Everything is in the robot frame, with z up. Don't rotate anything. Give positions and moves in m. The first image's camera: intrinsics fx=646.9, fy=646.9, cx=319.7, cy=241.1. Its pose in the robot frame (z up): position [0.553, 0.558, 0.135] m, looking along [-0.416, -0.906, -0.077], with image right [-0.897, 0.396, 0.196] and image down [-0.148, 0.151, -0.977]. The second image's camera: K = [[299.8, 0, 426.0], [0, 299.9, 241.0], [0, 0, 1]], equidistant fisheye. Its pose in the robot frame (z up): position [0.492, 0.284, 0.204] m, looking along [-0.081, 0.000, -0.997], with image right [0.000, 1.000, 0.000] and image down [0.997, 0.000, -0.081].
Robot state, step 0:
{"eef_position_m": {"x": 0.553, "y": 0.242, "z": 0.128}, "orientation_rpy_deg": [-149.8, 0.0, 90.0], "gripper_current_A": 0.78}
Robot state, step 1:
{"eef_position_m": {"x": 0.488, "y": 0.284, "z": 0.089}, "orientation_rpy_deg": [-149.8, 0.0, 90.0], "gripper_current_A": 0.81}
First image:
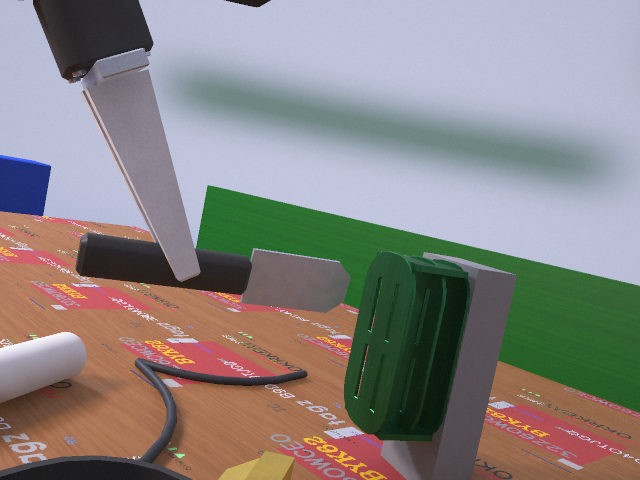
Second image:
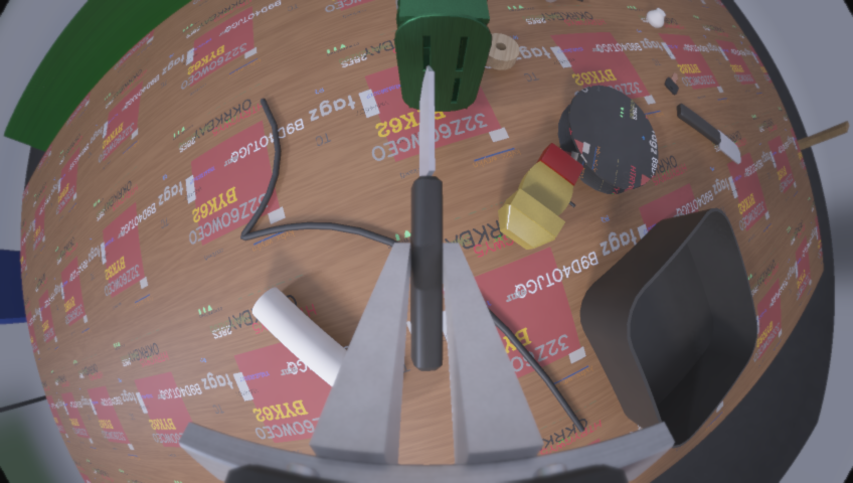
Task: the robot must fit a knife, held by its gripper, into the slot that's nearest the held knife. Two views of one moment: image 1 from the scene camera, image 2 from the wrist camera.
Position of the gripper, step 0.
{"x": 0.553, "y": 0.242, "z": 0.128}
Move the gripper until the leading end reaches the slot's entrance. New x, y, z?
{"x": 0.471, "y": 0.284, "z": 0.083}
